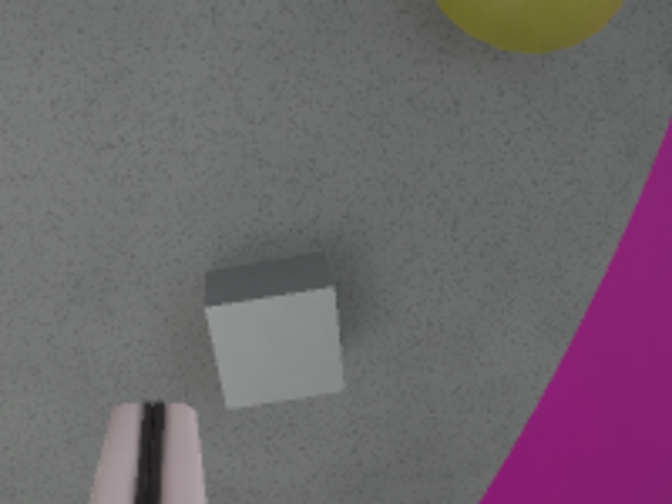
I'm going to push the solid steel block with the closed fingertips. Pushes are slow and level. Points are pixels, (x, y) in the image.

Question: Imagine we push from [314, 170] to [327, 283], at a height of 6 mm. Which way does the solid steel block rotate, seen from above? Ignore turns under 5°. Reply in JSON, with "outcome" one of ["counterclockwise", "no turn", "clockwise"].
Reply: {"outcome": "clockwise"}
